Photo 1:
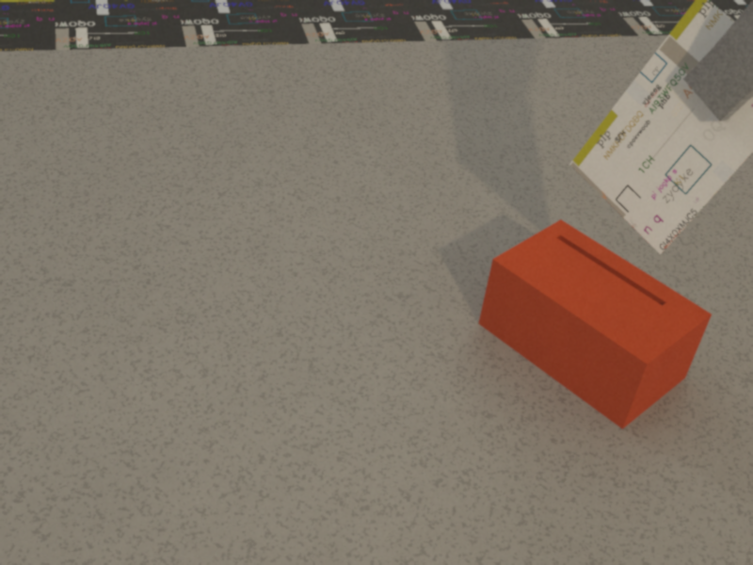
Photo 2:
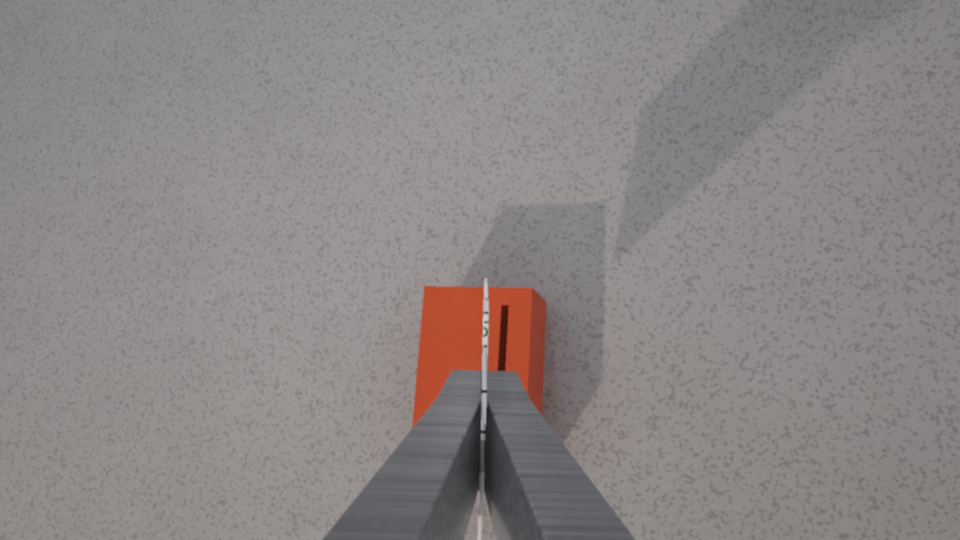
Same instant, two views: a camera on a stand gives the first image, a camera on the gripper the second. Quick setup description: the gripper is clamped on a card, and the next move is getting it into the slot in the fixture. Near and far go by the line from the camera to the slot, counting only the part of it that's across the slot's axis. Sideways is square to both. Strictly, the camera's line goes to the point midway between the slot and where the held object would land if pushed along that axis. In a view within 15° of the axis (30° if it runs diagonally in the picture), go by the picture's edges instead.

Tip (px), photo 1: (614, 208)
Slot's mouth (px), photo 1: (609, 269)
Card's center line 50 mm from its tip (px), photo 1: (691, 115)
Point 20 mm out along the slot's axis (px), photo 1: (621, 232)
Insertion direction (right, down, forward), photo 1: [-0.10, 0.76, 0.64]
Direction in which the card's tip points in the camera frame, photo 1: [-0.46, 0.68, 0.57]
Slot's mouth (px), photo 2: (501, 375)
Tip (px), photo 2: (483, 354)
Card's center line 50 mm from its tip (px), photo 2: (483, 396)
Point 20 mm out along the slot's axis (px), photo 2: (488, 373)
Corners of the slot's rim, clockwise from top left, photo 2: (501, 304), (508, 305), (501, 449), (493, 448)
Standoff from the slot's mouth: 28.3 mm
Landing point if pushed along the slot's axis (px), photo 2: (501, 359)
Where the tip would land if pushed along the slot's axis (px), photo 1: (597, 261)
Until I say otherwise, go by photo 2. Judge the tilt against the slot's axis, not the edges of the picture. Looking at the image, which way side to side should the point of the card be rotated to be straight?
Right
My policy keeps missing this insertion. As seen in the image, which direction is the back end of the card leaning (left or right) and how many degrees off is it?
Right, 14 degrees
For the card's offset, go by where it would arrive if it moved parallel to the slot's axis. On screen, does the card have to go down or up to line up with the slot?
Down
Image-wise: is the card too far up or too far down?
Too far up
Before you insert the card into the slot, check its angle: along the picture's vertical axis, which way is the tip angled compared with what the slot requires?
Up
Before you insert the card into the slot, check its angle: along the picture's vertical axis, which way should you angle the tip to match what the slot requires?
Down
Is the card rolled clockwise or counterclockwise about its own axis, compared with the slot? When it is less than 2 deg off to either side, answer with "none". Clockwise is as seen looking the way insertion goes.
none
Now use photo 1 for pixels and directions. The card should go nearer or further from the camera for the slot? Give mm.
Nearer, 2.8 mm.
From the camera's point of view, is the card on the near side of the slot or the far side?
The far side.
